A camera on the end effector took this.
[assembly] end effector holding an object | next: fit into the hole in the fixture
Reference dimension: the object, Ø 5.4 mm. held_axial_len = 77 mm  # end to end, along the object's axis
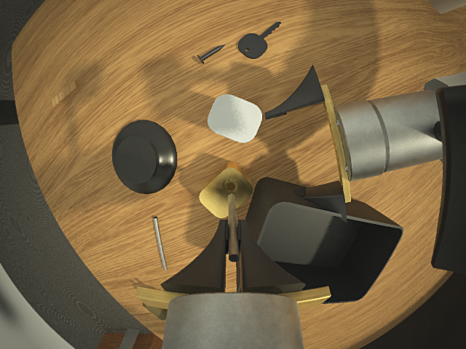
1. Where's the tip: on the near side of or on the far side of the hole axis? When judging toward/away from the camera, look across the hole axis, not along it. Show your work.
Tip at (231, 196), hole at (231, 186)
Gap along the axis ≈ 3.6 mm
Pushed straight in, it lands at (231, 195)
Its miss has a component of 8.5 px to the far side
Scale that way ≈ 1.11 px/mm
Offset = 8.5 / 1.11 = 7.7 mm
=> Far side
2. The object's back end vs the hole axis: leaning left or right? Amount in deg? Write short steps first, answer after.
Tip at (231, 196)
50 mm back along its center line: (232, 228)
If it were straight, that would be at (230, 224)
The difference has a component of 2.2 px right
At about 1.67 px/mm, that's 2.2 / 1.67 = 1.3 mm
Its back end leans asin(1.3 / 50) = 1° that way, so its tip points left
=> Right, 1°
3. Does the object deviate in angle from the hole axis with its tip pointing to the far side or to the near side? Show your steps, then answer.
If it were straight, the object would be seen about 20° from end-on
It's seen about 23° from end-on
Its back end leans 23 - 20 = 3° to the far side, so its tip points to the near side
=> Near side
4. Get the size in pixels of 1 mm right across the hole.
1.2
